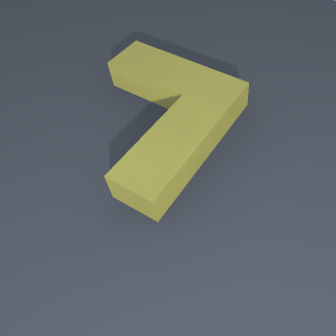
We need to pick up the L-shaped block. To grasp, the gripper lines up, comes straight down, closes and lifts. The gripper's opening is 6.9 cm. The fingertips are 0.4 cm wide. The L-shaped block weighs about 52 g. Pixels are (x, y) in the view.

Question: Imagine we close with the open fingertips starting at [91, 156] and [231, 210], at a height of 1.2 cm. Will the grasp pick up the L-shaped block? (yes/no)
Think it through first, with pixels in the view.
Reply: Way in: clear.
The fingers overlap it by 0.4 cm from their tips.
Width at the pads: 2.5 cm
Once gripped, the pads press on it head-on.
Weight: about 52 g
Center of mass: [175, 111], 4.6 cm horizontally from the middle of where it's gripped
The pads can hold that.
Answer: yes
